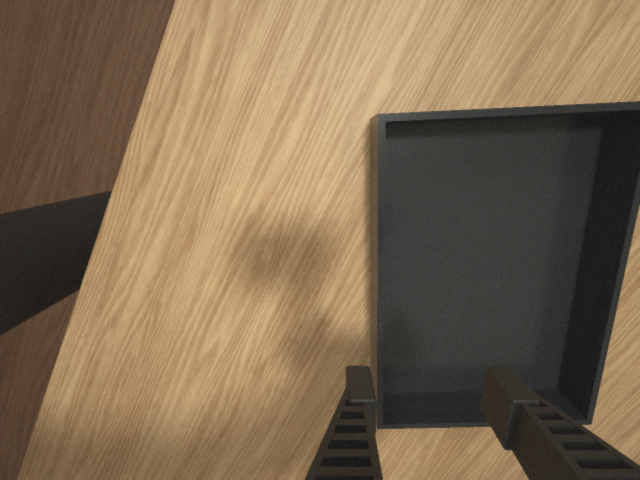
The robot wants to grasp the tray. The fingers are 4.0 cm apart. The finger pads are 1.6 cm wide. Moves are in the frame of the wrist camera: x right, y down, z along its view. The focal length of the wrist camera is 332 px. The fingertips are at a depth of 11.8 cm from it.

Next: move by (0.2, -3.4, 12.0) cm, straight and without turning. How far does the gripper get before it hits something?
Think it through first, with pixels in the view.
Path of the gripper's tip: (425, 388) to (375, 266)
Height above the table: 11.8 cm to -0.6 cm
After 11.5 cm, a finger hits the tray at (408, 259).
Answer: About 11.5 cm

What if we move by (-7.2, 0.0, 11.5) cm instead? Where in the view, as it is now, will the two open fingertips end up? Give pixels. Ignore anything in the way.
(243, 315) and (300, 315)

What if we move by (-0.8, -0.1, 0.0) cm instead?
(345, 383) and (459, 384)

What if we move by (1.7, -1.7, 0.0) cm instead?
(417, 339) and (531, 339)

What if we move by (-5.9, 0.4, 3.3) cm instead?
(228, 363) and (316, 363)

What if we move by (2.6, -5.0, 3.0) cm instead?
(418, 247) and (508, 246)

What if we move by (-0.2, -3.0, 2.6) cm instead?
(356, 291) and (449, 291)

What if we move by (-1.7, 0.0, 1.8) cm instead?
(322, 368) and (419, 368)

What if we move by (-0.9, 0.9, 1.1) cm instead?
(342, 399) and (446, 400)
